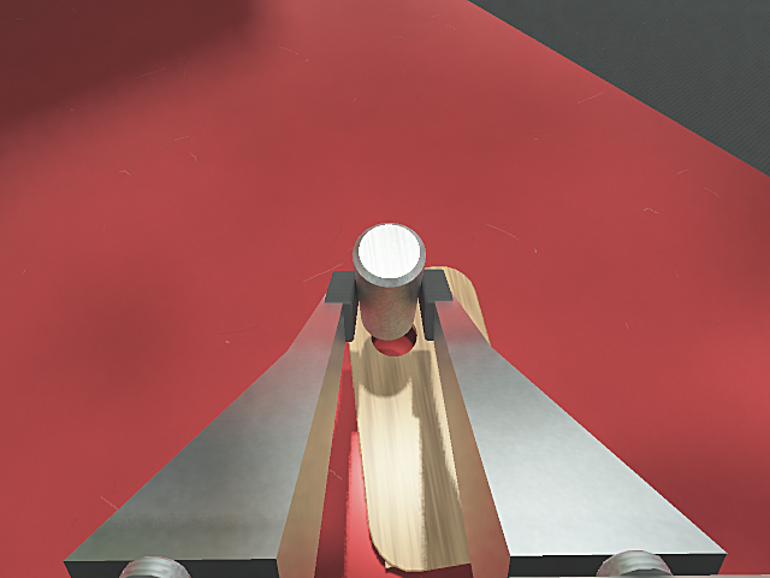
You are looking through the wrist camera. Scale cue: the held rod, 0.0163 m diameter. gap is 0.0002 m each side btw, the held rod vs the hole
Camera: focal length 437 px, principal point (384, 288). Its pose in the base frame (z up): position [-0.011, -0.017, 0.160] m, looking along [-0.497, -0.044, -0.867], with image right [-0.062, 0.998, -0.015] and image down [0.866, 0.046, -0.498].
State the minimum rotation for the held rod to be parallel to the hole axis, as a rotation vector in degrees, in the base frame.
[1, -6, 0]
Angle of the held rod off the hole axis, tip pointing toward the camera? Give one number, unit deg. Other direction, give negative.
-6.0
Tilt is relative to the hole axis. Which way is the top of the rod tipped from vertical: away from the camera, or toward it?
toward
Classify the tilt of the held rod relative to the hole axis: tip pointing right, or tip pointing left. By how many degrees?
1.1° left
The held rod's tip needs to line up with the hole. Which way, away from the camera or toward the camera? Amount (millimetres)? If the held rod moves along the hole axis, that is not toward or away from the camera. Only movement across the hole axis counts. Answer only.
4 mm away
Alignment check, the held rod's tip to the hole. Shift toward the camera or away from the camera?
Away
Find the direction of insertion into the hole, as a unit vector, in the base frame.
[0.00, 0.00, -1.00]
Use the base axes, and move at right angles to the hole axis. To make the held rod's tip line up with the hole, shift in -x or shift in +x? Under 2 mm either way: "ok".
-x
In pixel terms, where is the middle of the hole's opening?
(394, 334)
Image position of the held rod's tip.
(387, 316)
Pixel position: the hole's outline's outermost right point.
(417, 334)
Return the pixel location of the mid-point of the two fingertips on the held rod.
(388, 287)
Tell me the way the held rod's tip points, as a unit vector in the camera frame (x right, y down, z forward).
[0.00, 0.40, 0.91]
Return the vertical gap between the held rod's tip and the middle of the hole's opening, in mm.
24
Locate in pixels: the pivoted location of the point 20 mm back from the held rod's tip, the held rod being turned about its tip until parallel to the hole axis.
(386, 282)
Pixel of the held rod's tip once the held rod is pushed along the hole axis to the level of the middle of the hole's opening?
(388, 346)
